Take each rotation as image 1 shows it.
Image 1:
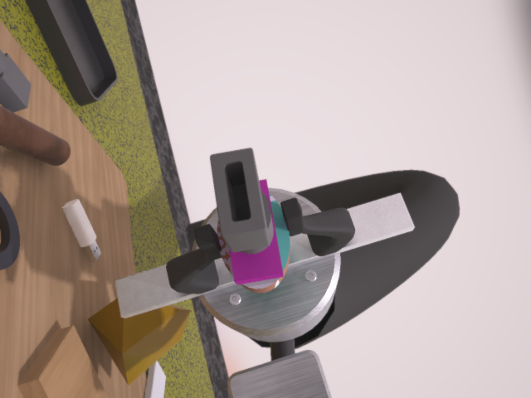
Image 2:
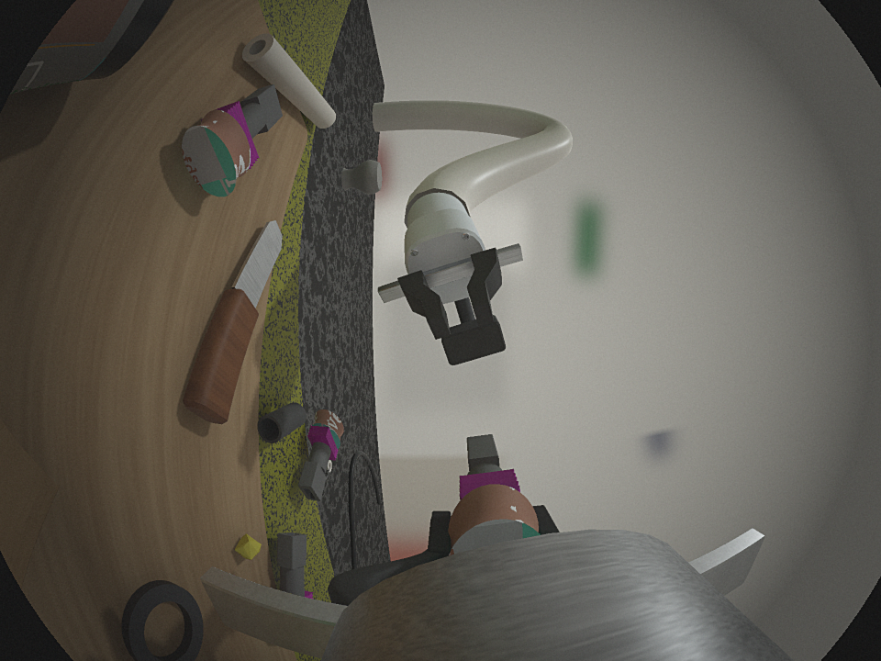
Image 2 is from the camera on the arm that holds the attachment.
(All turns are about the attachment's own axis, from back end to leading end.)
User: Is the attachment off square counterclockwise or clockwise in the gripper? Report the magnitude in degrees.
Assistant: Clockwise, 7 degrees
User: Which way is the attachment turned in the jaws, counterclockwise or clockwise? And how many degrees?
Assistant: Clockwise, 7 degrees
